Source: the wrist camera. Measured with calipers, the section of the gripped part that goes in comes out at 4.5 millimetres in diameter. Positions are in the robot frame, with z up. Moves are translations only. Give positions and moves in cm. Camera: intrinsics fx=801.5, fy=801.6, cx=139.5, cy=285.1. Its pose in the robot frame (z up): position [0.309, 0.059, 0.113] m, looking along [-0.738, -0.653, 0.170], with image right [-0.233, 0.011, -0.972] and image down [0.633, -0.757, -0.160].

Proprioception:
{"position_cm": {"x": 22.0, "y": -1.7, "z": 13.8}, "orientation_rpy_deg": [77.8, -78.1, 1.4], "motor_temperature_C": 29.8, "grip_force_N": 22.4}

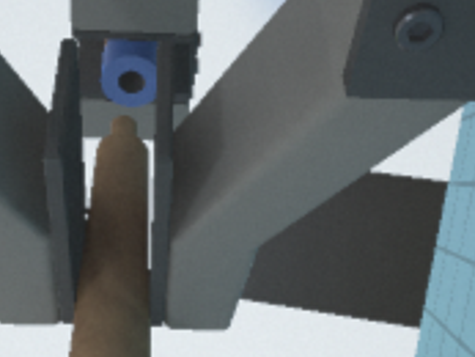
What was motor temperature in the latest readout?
29.8 C
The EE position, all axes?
{"x": 22.0, "y": -1.7, "z": 13.8}
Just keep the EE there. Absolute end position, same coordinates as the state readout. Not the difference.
{"x": 22.0, "y": -1.7, "z": 13.8}
